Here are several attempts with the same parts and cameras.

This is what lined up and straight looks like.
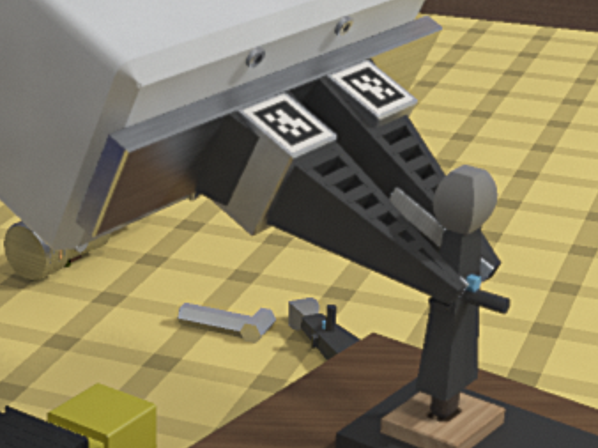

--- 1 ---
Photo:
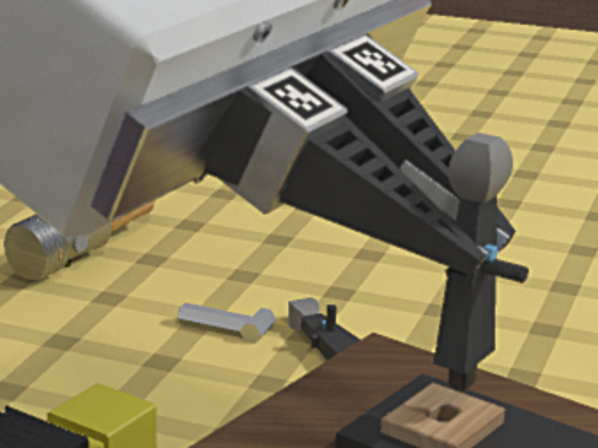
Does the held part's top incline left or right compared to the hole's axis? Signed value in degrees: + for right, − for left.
-1
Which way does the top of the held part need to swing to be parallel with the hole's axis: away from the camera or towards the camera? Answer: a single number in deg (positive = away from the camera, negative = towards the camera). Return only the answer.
0
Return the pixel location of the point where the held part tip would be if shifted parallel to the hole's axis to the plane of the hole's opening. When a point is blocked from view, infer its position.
(458, 412)

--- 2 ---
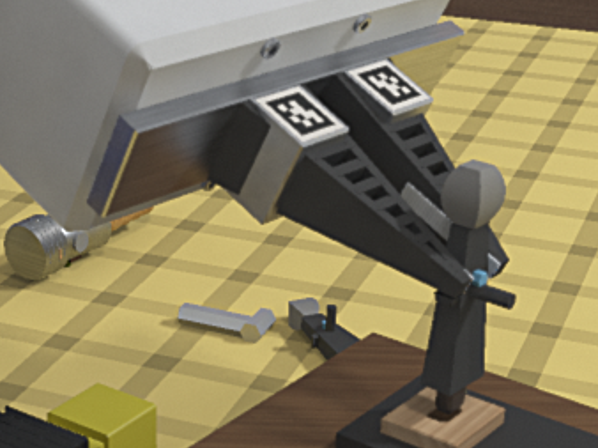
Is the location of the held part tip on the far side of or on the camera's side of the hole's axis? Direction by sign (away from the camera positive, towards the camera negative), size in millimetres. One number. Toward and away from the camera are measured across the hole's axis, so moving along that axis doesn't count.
2.0
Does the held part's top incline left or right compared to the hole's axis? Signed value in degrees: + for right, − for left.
1
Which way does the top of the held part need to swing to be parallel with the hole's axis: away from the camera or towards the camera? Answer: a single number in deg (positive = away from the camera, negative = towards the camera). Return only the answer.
-2
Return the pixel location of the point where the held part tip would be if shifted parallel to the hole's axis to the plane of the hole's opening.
(449, 408)

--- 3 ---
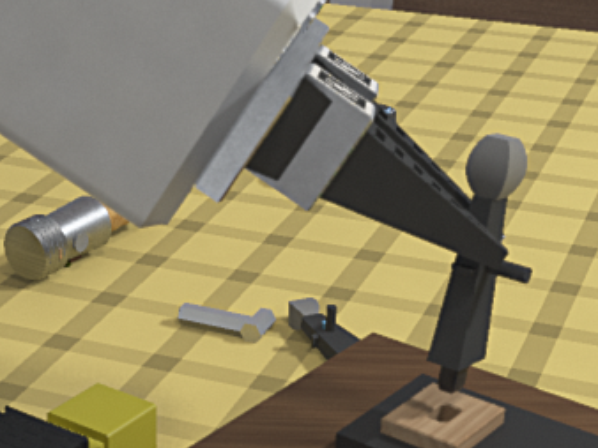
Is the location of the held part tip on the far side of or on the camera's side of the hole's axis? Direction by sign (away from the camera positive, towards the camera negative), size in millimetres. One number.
1.5
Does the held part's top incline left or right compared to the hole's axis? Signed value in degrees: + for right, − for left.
6
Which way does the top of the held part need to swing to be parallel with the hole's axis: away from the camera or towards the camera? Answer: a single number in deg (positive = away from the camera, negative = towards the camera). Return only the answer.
-9
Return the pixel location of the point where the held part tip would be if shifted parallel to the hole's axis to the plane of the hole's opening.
(447, 409)

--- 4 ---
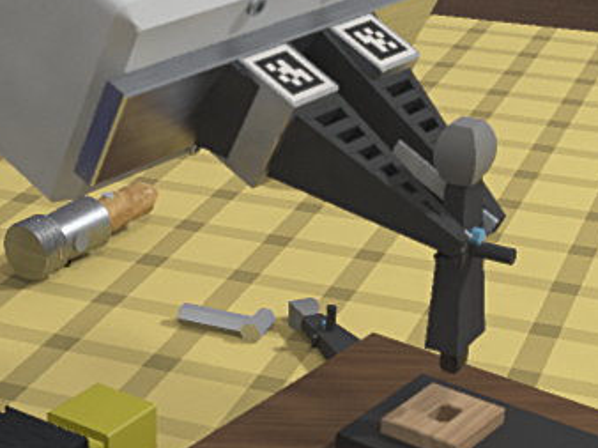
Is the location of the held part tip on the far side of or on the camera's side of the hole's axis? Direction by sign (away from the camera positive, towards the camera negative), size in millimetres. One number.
2.0
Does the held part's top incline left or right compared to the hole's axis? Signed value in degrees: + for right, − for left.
-2
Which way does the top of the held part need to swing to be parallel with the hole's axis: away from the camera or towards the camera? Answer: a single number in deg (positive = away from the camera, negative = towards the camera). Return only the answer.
2
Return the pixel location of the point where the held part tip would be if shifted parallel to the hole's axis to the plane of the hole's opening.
(449, 408)

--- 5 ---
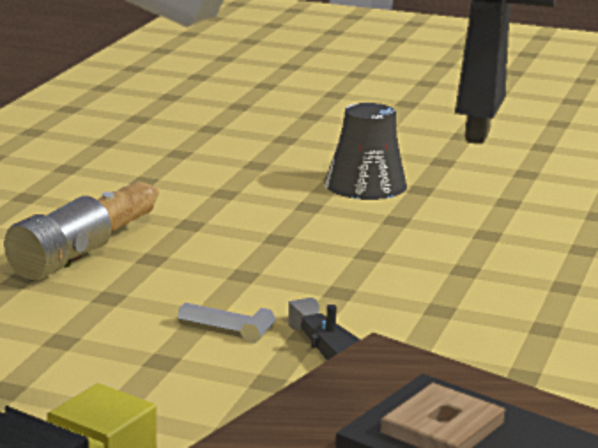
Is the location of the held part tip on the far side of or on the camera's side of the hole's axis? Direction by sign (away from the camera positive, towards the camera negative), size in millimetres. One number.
2.2
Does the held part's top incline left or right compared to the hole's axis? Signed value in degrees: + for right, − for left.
0
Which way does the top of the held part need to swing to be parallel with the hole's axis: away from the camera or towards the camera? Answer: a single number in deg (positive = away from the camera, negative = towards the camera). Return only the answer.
0
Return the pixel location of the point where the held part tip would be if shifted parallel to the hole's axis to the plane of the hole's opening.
(449, 408)

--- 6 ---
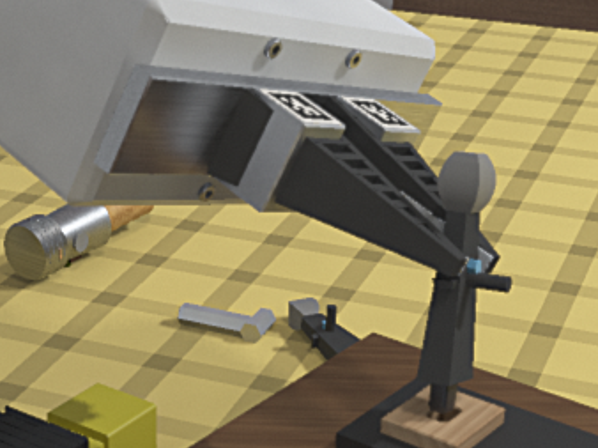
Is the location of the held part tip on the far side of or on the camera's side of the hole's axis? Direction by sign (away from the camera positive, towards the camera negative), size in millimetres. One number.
-1.1
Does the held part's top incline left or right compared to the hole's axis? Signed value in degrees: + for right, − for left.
1
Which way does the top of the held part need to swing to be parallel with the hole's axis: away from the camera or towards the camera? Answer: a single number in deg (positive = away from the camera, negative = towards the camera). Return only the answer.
-18
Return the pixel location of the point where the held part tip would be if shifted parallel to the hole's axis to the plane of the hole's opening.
(440, 414)

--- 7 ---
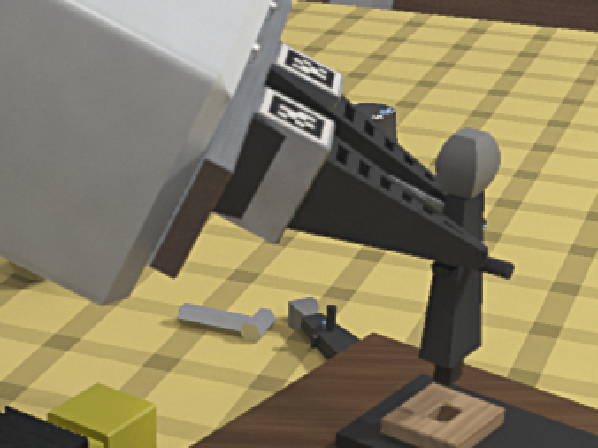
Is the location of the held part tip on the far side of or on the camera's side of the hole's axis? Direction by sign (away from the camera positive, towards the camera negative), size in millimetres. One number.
0.0
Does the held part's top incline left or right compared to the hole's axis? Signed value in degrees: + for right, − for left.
0
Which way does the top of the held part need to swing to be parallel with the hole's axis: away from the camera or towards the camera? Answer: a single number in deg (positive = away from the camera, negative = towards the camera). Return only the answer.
0
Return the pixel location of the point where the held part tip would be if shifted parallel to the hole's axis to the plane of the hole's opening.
(444, 412)
